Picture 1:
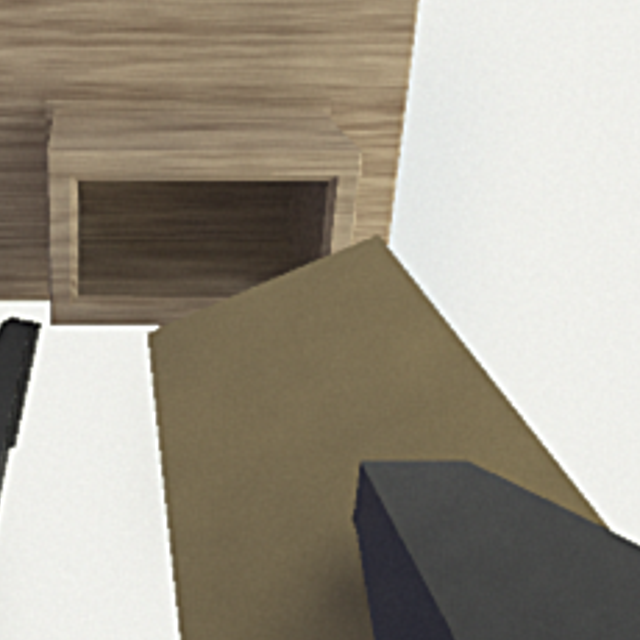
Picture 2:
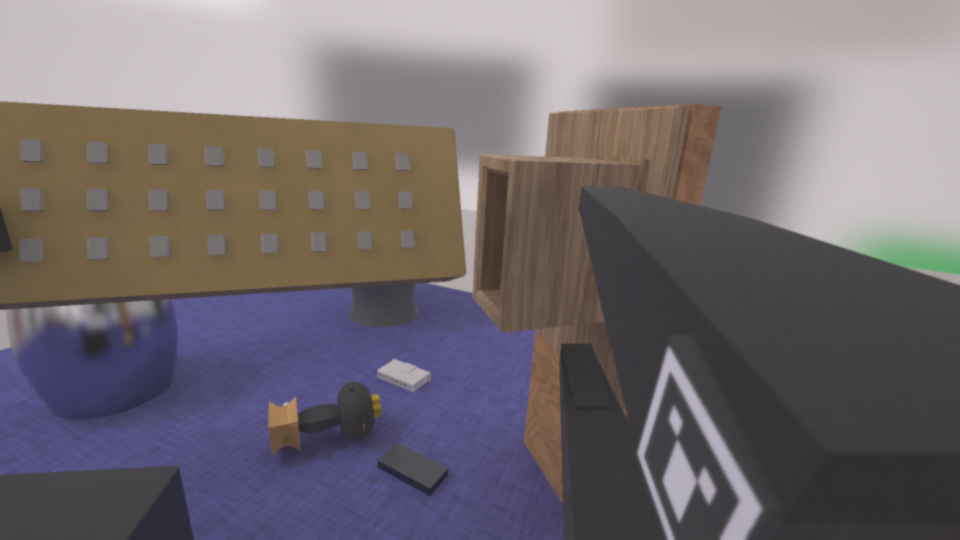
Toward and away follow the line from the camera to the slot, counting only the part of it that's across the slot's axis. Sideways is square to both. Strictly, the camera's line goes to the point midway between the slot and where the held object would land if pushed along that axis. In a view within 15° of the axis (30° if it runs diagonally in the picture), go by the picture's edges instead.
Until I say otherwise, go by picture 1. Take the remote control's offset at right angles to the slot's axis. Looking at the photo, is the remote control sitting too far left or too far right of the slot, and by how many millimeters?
Too far right, 8.5 mm

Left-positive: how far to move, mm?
8.5 mm

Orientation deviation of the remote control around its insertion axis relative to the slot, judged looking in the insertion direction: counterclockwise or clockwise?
counterclockwise

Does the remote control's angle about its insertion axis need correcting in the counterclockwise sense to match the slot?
No.

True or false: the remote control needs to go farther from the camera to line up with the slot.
False
